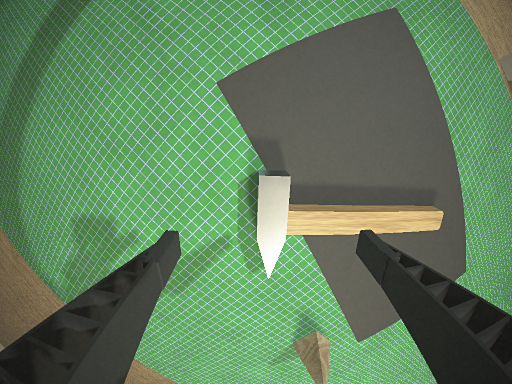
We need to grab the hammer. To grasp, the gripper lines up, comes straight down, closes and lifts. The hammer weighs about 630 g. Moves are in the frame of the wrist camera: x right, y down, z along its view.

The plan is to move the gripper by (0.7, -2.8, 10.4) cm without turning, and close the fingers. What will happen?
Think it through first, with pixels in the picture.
Open fingertips: (220, 191) and (321, 192)
Their height above the table: 1.6 cm
Way in: clear.
The fingers overlap it by 1.2 cm from their tips.
Width at the pads: 2.8 cm
Once gripped, the pads press on it head-on.
Weight: about 630 g
Center of mass: (283, 217), 3.0 cm horizontally from the middle of where it's gripped
The pads can hold that.
Answer: It's held firmly, and lifts cleanly.

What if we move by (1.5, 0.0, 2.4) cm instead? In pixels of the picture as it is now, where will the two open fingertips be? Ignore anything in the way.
(215, 236) and (363, 233)

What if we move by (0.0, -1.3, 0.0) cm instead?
(179, 220) and (358, 220)
